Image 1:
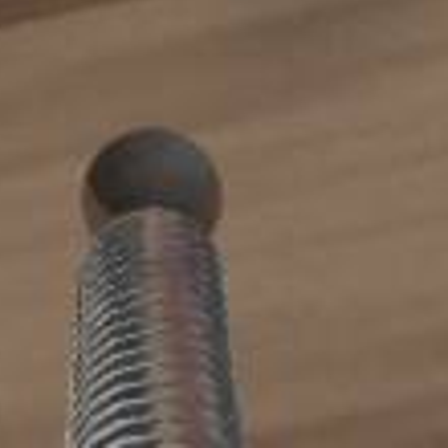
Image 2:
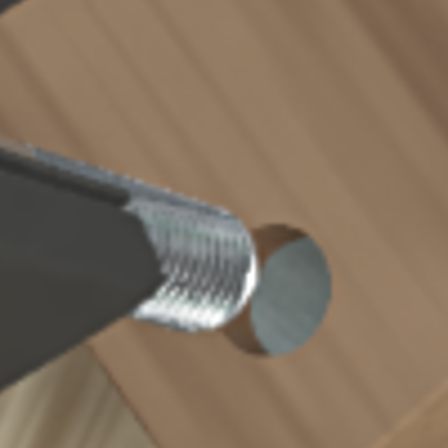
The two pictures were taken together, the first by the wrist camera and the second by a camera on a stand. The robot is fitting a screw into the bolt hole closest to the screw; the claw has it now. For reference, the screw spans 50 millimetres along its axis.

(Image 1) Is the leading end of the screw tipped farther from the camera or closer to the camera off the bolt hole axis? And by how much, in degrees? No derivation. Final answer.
0 degrees
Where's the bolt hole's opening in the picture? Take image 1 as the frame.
(151, 199)
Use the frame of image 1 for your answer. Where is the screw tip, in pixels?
(151, 279)
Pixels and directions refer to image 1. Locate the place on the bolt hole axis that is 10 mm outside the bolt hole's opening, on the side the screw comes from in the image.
(153, 287)
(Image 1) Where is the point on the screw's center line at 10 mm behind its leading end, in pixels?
(153, 389)
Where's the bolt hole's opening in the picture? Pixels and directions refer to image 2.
(271, 290)
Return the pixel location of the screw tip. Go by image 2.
(202, 270)
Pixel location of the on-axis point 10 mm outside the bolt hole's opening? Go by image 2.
(197, 267)
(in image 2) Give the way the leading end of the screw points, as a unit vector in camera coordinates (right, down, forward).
[0.41, 0.20, 0.89]
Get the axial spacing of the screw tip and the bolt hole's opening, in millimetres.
9.3
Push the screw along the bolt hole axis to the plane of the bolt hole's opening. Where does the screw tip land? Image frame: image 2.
(271, 292)
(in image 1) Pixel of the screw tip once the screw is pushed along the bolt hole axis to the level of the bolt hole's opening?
(150, 198)
